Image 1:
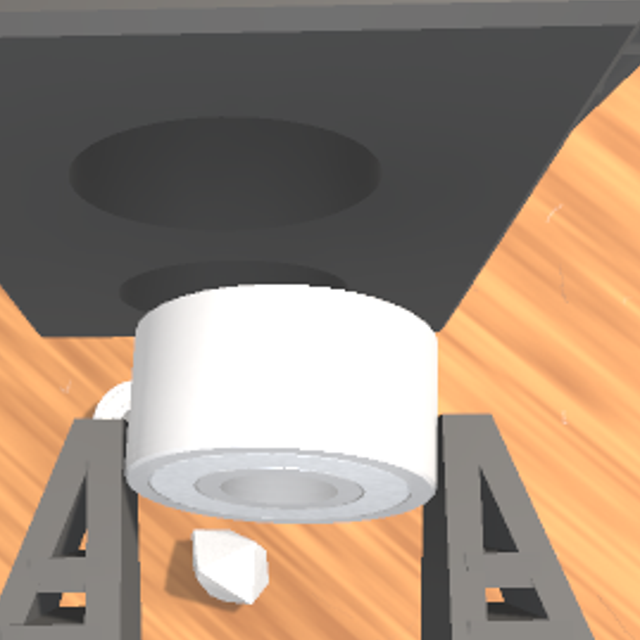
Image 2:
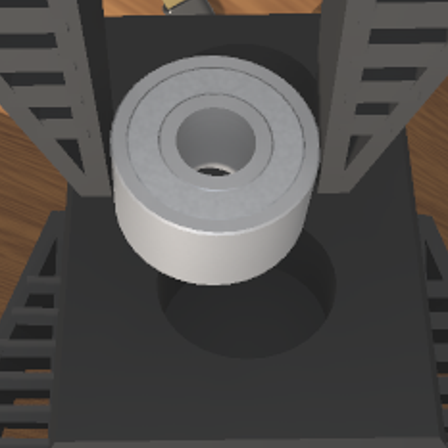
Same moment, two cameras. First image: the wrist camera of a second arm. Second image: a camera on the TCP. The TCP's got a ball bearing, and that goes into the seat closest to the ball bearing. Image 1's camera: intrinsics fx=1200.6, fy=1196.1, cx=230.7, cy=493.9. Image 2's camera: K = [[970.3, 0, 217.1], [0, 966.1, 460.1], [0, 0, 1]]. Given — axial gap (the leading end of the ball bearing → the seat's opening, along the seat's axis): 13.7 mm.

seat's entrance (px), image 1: (225, 181)
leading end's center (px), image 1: (285, 346)
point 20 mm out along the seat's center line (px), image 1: (227, 409)
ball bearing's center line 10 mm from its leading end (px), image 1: (280, 455)
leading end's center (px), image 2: (211, 199)
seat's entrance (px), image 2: (246, 282)
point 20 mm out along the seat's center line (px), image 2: (249, 190)
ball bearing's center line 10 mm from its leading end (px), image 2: (214, 156)
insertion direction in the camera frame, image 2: [0.01, 0.43, 0.90]
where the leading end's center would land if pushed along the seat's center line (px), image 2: (212, 260)
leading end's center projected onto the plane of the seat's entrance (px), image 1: (283, 196)
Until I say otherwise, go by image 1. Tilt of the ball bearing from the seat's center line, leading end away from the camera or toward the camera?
away
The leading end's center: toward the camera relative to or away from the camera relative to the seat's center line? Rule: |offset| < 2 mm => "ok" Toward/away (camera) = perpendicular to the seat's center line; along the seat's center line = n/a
away
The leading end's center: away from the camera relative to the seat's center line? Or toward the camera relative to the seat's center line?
away
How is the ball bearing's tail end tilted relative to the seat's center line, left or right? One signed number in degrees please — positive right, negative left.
-3.4
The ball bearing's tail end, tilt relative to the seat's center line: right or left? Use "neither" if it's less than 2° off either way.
left
